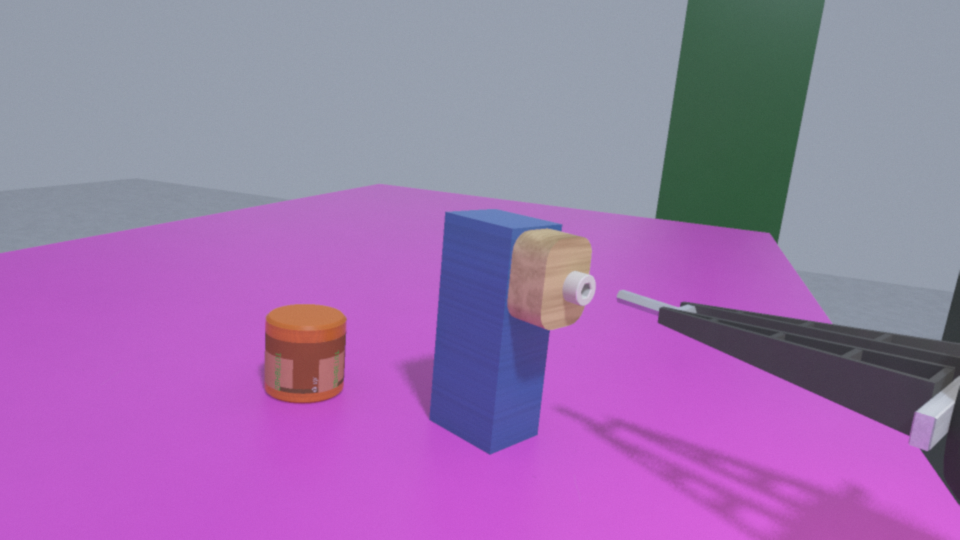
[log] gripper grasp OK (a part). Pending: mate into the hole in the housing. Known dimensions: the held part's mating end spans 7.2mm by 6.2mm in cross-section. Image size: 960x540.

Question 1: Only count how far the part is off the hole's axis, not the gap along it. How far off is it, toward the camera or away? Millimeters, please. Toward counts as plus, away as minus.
-23.7 mm
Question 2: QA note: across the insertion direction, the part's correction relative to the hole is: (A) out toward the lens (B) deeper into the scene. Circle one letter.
A
